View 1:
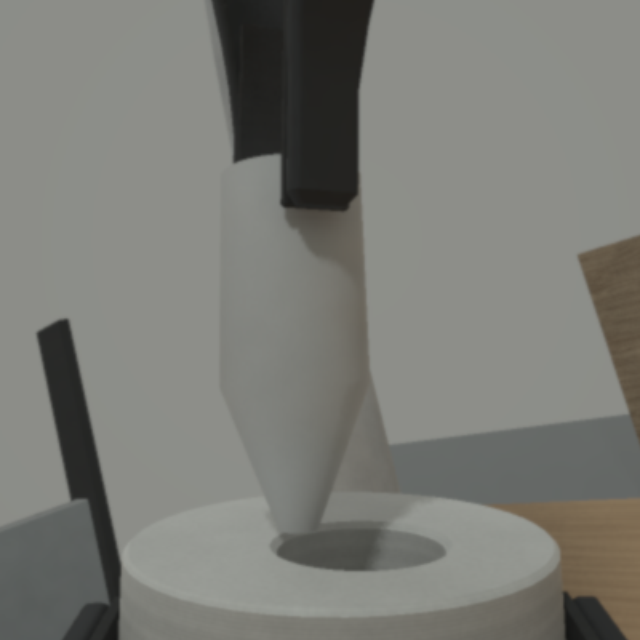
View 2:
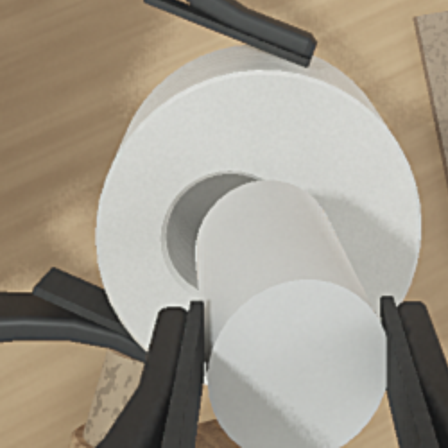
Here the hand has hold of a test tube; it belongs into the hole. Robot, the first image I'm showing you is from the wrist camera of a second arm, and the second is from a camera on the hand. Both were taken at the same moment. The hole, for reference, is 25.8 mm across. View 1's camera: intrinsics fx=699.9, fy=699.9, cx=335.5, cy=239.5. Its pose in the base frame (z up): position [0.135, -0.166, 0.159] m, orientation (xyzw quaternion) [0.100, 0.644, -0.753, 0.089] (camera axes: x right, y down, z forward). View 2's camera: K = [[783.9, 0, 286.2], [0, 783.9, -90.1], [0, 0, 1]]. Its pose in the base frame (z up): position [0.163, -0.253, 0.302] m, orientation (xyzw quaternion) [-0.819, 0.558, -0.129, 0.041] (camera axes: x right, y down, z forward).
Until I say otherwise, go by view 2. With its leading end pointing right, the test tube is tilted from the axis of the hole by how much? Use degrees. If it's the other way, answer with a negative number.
-5
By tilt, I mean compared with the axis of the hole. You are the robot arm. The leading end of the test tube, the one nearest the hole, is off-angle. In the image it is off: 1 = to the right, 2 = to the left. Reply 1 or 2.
2
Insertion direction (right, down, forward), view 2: [-0.07, -0.03, 1.00]
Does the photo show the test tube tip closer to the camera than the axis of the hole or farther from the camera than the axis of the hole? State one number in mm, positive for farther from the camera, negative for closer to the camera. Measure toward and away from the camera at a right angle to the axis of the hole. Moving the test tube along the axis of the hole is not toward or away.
-8.4
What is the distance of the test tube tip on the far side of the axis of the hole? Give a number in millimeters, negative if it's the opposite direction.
-8.4
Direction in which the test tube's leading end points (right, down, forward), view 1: [0.04, 0.97, -0.24]
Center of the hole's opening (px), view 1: (360, 542)
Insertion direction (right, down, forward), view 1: [0.01, 0.99, -0.16]
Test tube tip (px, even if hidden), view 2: (250, 199)
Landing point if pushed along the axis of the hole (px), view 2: (250, 195)
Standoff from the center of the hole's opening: 1.7 mm
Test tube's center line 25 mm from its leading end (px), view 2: (267, 256)
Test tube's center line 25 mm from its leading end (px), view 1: (294, 366)
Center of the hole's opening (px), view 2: (228, 237)
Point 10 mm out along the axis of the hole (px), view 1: (359, 474)
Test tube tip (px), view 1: (298, 529)
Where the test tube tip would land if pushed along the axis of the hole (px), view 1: (298, 541)
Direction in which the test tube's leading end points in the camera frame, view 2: [-0.16, -0.03, 0.99]
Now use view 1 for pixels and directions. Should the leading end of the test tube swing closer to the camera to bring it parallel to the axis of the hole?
No
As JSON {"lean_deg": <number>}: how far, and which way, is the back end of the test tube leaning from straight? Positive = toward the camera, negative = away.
{"lean_deg": -5}
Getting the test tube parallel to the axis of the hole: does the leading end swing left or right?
Left
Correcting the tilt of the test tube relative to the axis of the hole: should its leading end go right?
No
